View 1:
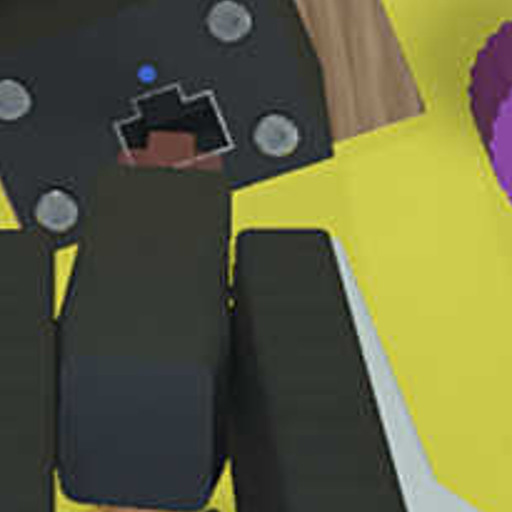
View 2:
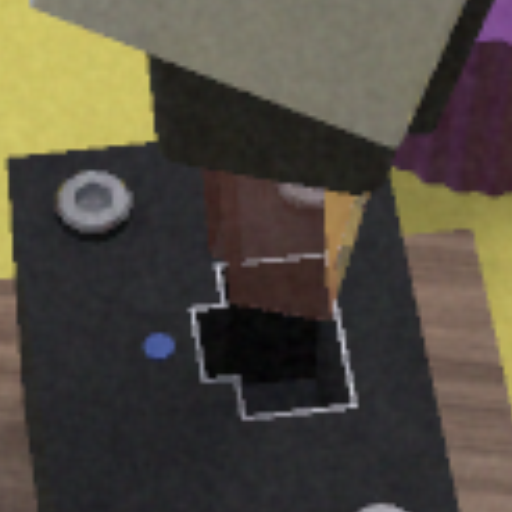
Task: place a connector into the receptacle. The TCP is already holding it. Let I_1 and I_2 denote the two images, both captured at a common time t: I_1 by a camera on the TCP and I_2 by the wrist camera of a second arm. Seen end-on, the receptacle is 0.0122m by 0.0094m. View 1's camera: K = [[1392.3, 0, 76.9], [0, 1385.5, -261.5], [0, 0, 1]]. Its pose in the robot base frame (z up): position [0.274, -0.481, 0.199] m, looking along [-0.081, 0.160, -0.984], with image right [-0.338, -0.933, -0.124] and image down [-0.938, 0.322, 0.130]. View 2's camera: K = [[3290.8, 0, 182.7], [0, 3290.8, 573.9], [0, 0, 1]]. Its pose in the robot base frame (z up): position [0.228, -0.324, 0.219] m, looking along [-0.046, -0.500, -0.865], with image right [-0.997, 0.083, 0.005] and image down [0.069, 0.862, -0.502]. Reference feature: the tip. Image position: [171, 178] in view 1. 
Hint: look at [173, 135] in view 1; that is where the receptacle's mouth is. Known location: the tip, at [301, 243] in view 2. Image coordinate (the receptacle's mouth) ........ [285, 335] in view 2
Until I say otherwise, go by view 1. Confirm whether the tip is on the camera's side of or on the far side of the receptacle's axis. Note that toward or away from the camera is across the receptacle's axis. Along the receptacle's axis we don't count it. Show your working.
View 1: tip at [171, 178], receptacle at [173, 135]
View 2: tip at [301, 243], receptacle at [285, 335]
Let g be the gap along the axis, d the offset away from view 1's camera, and s the offset to the right in view 1
s ≈ 0.4 mm
In view 1 it looks 4.8 mm out along the axis: 0.4 g + 0.92 d = 4.8
In view 2 it looks 6.0 mm out along the axis: 0.56 g - 0.26 d + 0.78 s = 6.0
Solving: g = 10.5 mm, d = 0.7 mm
Answer: far side
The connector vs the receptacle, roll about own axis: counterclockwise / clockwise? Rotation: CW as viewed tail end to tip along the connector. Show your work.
Across its tip, its midline runs from [121, 175] to [221, 181]
Matched to the receptacle, that would run from [124, 194] to [217, 161]
So it's rolled about 23° clockwise
Answer: clockwise
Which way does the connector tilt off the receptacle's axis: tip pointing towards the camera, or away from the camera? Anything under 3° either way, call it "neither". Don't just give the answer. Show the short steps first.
Tip at [171, 178]
50 mm back along its center line: [138, 409]
If it were straight, that would be at [134, 450]
The difference has a component of 39.5 px towards the camera
At about 11.34 px/mm, that's 39.5 / 11.34 = 3.5 mm
Its tail end leans asin(3.5 / 50) = 4° that way, so its tip points away from the camera
Answer: away
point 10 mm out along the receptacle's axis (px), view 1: [168, 170]
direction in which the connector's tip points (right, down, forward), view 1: [0.12, -0.06, 0.99]
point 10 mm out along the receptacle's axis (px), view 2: [290, 248]
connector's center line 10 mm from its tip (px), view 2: [296, 146]
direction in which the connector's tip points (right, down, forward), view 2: [0.06, 0.52, 0.85]
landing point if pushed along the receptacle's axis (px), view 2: [296, 334]
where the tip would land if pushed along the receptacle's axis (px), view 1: [175, 141]
